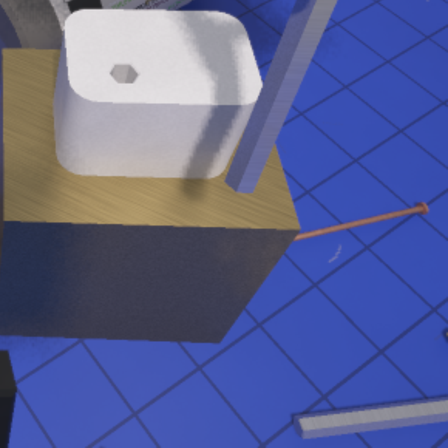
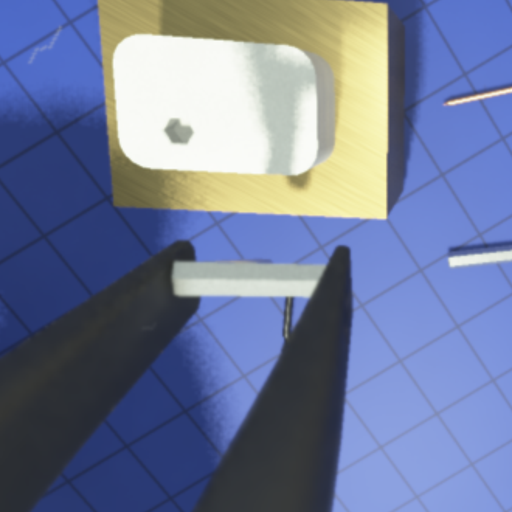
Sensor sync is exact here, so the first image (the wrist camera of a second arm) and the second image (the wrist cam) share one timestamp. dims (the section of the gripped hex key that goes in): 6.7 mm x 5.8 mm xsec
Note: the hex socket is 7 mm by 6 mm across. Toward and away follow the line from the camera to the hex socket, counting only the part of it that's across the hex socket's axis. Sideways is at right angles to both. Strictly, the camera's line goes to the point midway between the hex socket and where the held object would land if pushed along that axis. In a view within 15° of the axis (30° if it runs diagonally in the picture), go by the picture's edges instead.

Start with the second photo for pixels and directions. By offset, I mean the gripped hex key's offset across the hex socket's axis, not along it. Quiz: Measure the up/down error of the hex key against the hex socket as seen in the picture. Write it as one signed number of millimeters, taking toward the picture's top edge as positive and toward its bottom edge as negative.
-38.1 mm
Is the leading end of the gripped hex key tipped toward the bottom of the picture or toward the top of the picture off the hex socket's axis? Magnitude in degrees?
down, 8 degrees
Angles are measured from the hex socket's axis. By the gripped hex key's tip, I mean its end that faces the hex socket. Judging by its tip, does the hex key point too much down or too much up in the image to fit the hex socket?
down
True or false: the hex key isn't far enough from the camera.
True
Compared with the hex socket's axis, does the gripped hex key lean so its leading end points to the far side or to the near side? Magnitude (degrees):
far side, 7 degrees
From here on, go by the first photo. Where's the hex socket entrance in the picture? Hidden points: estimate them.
(124, 72)
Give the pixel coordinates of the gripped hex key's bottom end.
(239, 183)
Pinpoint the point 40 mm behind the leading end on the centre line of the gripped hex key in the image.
(304, 28)
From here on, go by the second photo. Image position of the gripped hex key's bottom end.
(263, 270)
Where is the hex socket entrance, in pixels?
(178, 130)
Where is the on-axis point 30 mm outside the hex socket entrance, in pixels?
(131, 136)
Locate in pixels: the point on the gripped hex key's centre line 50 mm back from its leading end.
(215, 276)
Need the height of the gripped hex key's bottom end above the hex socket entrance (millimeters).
3.7 mm
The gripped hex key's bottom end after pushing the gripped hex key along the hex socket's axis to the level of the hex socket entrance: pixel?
(267, 267)
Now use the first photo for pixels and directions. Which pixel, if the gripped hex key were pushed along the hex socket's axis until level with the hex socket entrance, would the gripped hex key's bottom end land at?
(234, 192)
